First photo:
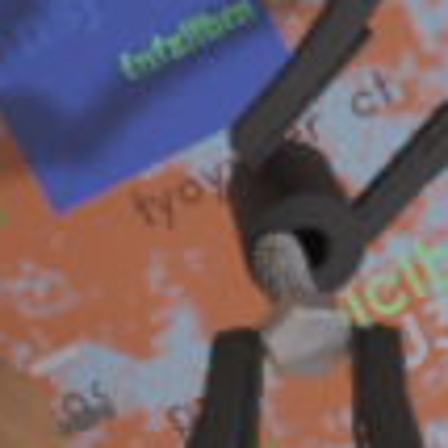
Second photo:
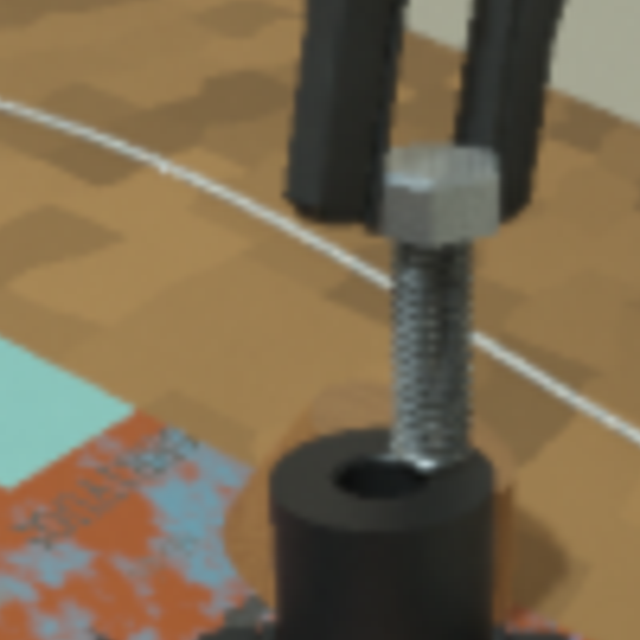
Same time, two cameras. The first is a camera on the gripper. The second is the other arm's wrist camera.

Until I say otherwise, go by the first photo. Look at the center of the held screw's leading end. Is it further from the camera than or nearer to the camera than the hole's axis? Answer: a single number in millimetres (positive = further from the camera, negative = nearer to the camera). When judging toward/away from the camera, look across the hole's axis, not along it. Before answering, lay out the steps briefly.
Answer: The first photo: tip at (276, 251), hole at (305, 250)
The second photo: tip at (432, 449), hole at (381, 475)
Let g be the gap along the axis, d the offset away from the first photo's camera, and s the offset to the right in the first photo
s ≈ -4.9 mm
In the first photo it looks -1.8 mm out along the axis: 0.53 g + 0.85 d + 0.02 s = -1.8
In the second photo it looks 2.4 mm out along the axis: 0.89 g + 0.25 d - 0.38 s = 2.4
Solving: g = 1.4 mm, d = -2.9 mm
Answer: -2.9
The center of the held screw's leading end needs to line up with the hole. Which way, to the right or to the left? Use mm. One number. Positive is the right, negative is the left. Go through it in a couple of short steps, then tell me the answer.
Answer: Tip at (276, 251), hole at (305, 250)
Gap along the axis ≈ 1.4 mm
Pushed straight in, it lands at (275, 247)
Its miss has a component of 27.7 px to the left
Scale that way ≈ 5.66 px/mm
Offset = 27.7 / 5.66 = 4.9 mm
Answer: 4.9
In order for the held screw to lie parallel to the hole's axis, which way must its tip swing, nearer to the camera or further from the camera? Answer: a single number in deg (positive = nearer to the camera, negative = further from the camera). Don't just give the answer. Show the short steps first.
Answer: Tip at (276, 251)
20 mm back along its center line: (297, 313)
If it were straight, that would be at (297, 313)
The difference has a component of 0.0 px nearer to the camera
At about 5.2 px/mm, that's 0.0 / 5.2 = 0.0 mm
Its back end leans asin(0.0 / 20) = 0° that way
Answer: 0
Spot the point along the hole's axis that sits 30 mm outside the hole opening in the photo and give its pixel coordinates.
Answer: (344, 346)
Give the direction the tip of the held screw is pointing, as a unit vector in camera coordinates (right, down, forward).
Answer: [-0.23, -0.44, 0.87]
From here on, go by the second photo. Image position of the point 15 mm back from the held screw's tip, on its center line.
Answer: (431, 307)
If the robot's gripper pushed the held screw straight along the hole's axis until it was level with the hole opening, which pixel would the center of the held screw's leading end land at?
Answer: (432, 462)
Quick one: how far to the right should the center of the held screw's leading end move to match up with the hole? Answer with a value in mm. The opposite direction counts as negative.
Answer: -5.0
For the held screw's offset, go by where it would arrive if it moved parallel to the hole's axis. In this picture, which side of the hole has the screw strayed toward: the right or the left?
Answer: It has strayed toward the right.
